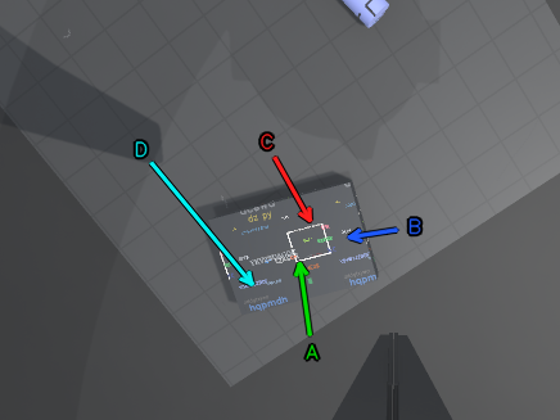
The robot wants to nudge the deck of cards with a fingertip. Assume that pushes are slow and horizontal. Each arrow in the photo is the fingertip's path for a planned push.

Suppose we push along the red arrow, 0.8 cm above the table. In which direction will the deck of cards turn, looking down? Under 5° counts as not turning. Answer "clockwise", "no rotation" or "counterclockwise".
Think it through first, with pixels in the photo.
The push goes from (275, 158) to (309, 220).
In the photo, it goes mostly down.
The center of mass is at (296, 247).
The push's line passes right of the center of mass.
Pushing down, right of the center of mass, turns it clockwise.
Answer: clockwise
